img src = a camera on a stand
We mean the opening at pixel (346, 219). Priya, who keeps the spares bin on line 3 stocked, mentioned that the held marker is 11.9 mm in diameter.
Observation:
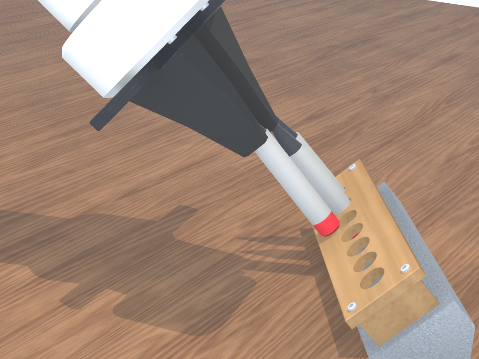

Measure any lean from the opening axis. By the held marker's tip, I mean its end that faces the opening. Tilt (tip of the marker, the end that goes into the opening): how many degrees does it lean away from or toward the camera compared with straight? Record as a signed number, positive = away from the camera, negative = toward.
-3°
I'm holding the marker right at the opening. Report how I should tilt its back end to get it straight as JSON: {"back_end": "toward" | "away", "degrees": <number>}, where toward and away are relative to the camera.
{"back_end": "toward", "degrees": 3}
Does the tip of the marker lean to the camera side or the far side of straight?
It leans to the camera side, by 3°.
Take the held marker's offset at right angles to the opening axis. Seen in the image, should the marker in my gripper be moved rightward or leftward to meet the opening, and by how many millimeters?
Rightward, 9.3 mm
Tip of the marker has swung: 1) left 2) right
1
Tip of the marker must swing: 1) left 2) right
2
